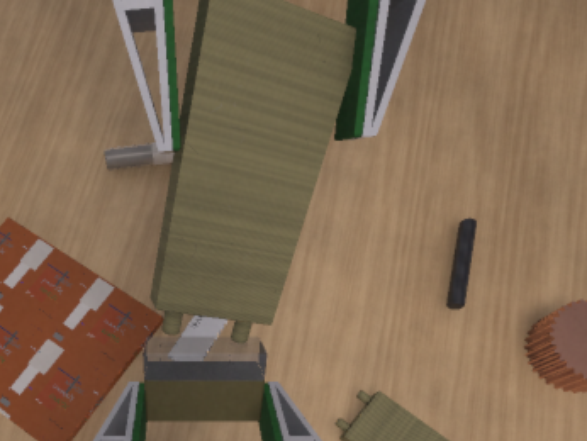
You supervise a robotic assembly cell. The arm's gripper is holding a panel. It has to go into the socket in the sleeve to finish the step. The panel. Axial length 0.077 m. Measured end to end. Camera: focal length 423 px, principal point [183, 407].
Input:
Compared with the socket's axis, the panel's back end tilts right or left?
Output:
right

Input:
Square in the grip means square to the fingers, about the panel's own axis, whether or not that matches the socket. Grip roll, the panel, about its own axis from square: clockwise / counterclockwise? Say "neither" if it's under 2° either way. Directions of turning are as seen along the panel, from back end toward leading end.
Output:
counterclockwise

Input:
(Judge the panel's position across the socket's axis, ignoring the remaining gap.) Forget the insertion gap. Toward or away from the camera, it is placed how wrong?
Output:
Too much toward the camera

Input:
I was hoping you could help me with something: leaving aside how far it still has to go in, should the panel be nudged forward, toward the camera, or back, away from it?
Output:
back

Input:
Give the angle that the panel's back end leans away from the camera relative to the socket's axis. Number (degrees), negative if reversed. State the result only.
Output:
1

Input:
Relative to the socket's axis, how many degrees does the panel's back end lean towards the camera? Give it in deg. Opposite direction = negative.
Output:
-1

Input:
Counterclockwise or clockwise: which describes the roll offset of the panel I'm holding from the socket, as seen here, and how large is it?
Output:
Counterclockwise, 13°.

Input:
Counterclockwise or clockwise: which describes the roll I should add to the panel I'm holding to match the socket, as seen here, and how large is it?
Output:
Clockwise, 13°.

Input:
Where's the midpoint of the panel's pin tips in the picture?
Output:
[205, 337]

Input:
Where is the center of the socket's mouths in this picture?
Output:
[204, 344]

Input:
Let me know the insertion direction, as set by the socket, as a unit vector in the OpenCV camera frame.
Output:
[0.00, 0.87, 0.49]

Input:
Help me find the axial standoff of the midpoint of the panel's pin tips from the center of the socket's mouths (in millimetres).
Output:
3.5 mm

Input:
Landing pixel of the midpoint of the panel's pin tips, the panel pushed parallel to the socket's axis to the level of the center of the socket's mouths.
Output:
[204, 347]

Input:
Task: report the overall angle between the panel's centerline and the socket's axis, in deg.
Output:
11°
